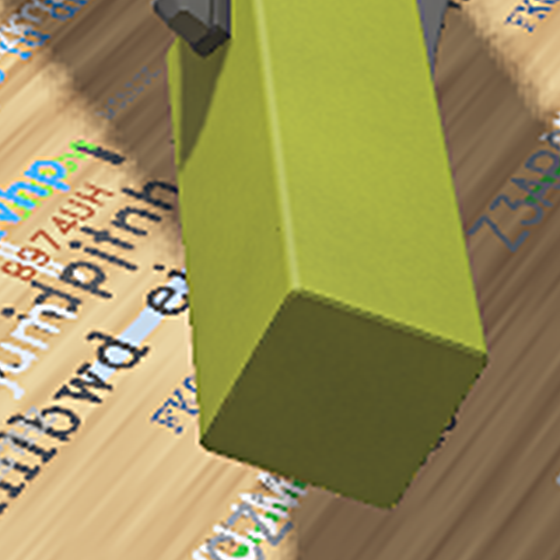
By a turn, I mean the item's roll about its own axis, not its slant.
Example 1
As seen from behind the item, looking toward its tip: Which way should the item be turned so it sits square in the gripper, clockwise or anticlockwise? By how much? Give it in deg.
19 degrees anticlockwise
